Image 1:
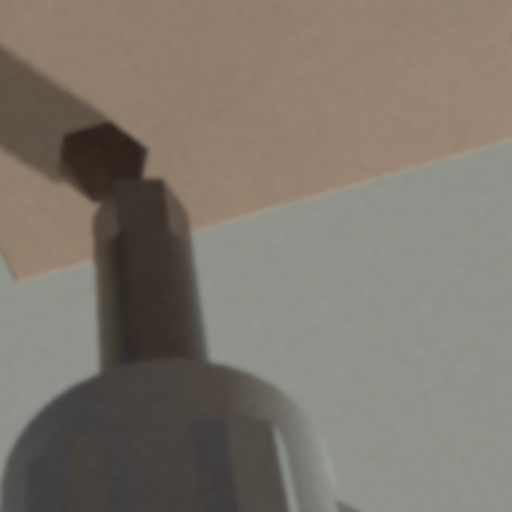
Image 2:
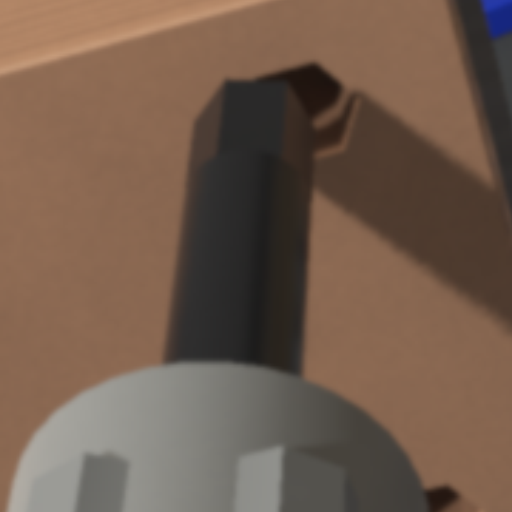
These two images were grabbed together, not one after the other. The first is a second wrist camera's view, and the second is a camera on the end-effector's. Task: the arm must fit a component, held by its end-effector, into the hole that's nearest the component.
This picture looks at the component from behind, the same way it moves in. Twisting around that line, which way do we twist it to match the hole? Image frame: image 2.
Counterclockwise.

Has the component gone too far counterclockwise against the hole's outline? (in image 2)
No

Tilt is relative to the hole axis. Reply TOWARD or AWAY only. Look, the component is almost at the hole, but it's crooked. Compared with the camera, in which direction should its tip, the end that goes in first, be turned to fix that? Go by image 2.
AWAY

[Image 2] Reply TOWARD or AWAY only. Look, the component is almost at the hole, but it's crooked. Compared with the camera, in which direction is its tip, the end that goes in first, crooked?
TOWARD

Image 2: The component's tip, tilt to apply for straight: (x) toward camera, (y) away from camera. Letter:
y

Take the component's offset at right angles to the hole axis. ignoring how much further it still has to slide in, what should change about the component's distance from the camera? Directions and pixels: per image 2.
make it farther

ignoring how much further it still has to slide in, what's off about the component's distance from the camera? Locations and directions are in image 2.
it's too close

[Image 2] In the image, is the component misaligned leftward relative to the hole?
Yes

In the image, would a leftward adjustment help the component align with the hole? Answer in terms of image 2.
No

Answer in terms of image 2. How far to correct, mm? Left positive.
-3 mm

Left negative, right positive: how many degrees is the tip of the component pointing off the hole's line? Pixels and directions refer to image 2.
4°
